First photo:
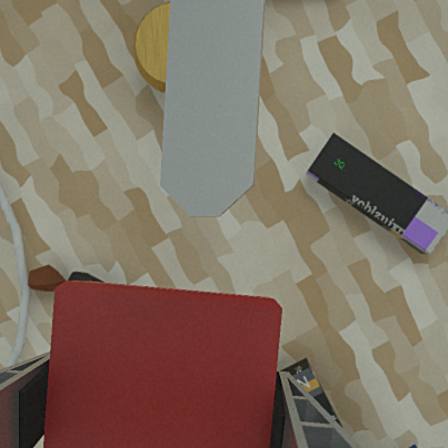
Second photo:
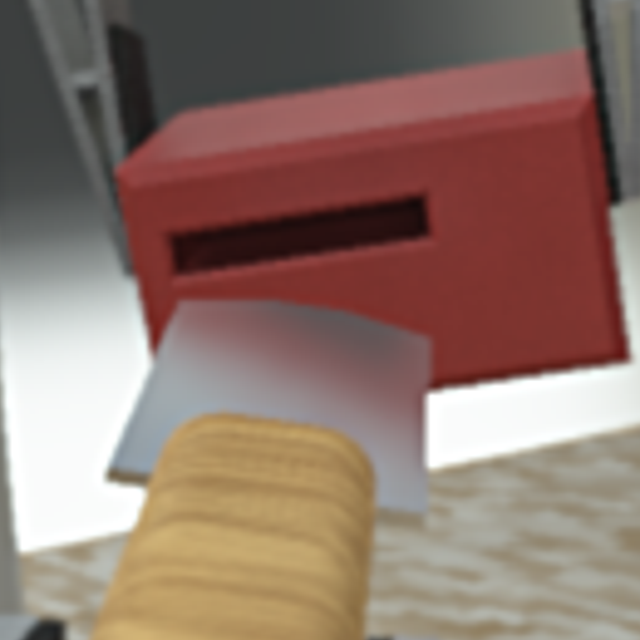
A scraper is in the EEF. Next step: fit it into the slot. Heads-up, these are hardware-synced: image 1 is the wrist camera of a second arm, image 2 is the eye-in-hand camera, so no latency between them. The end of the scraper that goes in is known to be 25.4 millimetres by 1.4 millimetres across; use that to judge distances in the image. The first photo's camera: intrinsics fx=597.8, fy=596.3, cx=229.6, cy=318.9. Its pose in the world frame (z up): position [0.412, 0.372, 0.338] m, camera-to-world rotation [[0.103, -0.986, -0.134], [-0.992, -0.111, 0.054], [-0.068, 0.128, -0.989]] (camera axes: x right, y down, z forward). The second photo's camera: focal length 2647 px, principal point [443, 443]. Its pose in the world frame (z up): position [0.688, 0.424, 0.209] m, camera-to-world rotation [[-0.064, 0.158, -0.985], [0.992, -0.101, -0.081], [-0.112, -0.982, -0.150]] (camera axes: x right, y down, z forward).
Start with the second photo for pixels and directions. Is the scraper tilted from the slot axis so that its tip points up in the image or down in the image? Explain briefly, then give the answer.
Tip at [308, 309]
50 mm back along its center line: [279, 434]
If it were straight, that would be at [258, 417]
The difference has a component of 17.7 px down in the image
At about 11.43 px/mm, that's 17.7 / 11.43 = 1.5 mm
Its rear end leans asin(1.5 / 50) = 2° that way, so its tip points up in the image
Answer: Up
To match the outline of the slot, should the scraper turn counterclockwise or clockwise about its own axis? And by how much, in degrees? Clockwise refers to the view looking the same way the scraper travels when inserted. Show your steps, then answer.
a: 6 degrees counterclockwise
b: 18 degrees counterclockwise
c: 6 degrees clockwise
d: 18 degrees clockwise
Across its tip, its midline runs from [269, 303] to [346, 314]
Matched to the slot, that would run from [269, 315] to [346, 303]
So it's rolled about 18° clockwise
Answer: b
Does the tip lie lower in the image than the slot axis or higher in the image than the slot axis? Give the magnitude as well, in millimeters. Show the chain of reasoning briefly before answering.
Tip at [308, 309], slot at [299, 237]
Gap along the axis ≈ 19.3 mm
Pushed straight in, it lands at [322, 277]
Its miss has a component of 39.3 px down in the image
Scale that way ≈ 8.96 px/mm
Offset = 39.3 / 8.96 = 4.4 mm
Answer: Lower, 4.4 mm
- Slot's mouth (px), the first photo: [203, 292]
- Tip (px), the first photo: [204, 216]
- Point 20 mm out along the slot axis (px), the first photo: [210, 212]
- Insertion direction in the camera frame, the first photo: [-0.09, 0.99, 0.05]
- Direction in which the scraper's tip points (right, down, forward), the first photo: [-0.06, 1.00, 0.02]
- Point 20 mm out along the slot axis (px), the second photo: [282, 268]
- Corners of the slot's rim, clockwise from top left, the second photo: [167, 236], [424, 196], [431, 238], [175, 278]
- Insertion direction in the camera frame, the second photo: [0.04, -0.23, 0.97]
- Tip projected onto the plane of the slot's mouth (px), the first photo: [198, 291]
